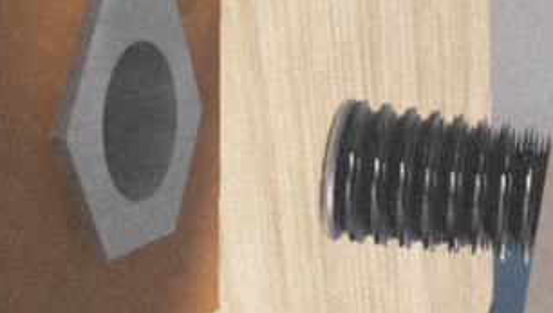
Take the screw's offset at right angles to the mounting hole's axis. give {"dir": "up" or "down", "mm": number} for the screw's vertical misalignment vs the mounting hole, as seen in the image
{"dir": "down", "mm": 2.5}

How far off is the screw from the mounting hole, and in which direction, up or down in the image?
2.5 mm down

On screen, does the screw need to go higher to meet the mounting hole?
Yes

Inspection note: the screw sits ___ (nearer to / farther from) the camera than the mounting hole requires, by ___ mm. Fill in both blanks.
Nearer to, 4.5 mm

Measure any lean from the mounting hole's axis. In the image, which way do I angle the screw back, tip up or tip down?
Tip down

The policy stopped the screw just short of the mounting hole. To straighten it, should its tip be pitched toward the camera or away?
Its tip should be pitched away from the camera.

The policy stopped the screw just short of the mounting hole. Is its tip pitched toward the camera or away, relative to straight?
Its tip is pitched toward the camera.

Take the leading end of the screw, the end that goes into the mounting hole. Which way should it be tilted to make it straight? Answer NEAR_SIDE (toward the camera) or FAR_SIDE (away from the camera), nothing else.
FAR_SIDE
